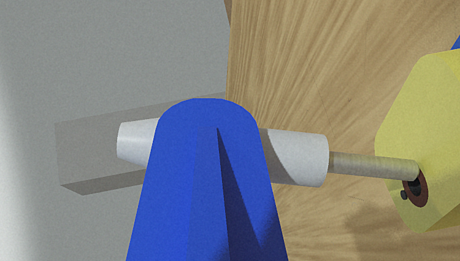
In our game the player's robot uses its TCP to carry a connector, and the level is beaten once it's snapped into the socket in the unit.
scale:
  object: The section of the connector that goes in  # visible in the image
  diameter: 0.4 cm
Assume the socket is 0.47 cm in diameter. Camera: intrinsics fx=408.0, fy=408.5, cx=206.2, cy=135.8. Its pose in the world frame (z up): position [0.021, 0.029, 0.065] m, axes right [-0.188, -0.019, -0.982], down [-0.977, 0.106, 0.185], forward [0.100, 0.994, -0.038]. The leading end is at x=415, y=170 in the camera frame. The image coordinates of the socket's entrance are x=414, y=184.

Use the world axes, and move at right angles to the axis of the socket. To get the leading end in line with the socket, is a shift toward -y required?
No
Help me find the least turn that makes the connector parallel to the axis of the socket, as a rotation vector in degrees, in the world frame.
[-2, -17, 0]
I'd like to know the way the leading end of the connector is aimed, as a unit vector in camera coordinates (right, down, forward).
[0.99, 0.10, 0.04]
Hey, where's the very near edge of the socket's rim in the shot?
x=420, y=183
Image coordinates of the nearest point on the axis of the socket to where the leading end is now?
x=409, y=185
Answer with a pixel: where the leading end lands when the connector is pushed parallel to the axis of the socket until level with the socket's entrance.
x=420, y=169
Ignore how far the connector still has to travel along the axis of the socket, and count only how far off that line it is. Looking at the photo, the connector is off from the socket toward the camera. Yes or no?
Yes
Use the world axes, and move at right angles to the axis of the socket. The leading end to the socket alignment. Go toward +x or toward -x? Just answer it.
-x
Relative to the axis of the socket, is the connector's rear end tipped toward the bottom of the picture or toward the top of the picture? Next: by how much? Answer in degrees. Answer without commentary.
Up, 16°
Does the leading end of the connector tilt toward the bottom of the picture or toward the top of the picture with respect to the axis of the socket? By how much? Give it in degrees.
Down, 16°
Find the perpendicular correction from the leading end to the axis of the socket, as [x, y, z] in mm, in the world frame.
[-2.7, 3.3, 0.0]
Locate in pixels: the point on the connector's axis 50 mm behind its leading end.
x=145, y=142
